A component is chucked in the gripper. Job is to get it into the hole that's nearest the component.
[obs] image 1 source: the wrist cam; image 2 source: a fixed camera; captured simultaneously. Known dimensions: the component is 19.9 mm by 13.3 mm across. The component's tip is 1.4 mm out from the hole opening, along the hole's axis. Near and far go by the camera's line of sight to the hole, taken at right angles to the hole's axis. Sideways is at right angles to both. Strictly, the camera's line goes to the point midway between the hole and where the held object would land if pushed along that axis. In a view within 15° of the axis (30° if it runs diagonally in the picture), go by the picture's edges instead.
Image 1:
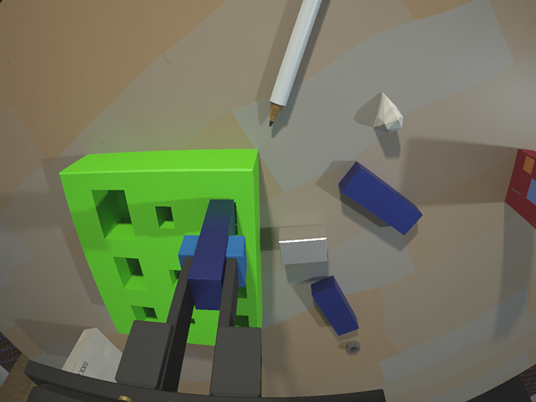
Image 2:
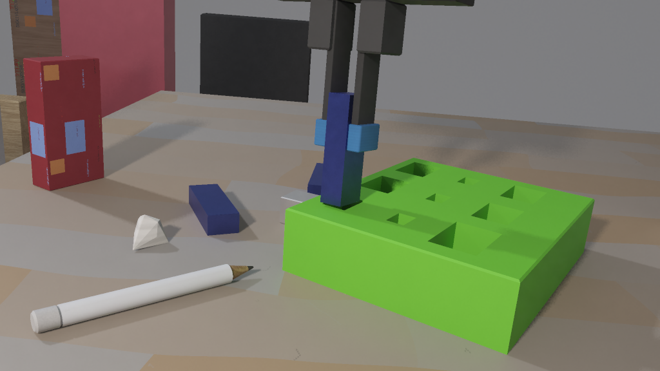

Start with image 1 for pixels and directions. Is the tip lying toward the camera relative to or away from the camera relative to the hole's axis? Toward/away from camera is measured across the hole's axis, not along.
toward
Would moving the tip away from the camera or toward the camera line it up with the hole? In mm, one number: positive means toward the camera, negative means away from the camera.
-3.5
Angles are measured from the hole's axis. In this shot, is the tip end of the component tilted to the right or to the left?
It's tilted to the left.
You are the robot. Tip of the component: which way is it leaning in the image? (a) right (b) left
b
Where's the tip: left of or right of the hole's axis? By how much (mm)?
left, 1.4 mm
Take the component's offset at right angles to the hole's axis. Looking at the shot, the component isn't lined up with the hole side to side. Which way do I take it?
Right
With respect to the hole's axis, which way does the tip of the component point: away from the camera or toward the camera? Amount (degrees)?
toward, 4°
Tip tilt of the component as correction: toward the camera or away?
As correction, the tip should be tilted 4° away from the camera.
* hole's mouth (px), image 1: [224, 219]
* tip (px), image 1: [223, 214]
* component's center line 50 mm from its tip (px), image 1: [210, 278]
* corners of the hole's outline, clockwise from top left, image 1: [209, 202], [235, 202], [237, 235], [213, 234]
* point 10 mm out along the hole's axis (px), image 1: [221, 228]
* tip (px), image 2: [340, 201]
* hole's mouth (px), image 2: [343, 202]
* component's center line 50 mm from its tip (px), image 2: [348, 111]
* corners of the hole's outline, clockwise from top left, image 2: [321, 203], [342, 194], [364, 201], [344, 210]
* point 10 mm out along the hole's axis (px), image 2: [344, 185]
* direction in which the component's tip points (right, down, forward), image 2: [-0.08, 0.98, 0.21]
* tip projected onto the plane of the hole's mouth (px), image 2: [339, 204]
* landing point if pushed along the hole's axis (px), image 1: [223, 213]
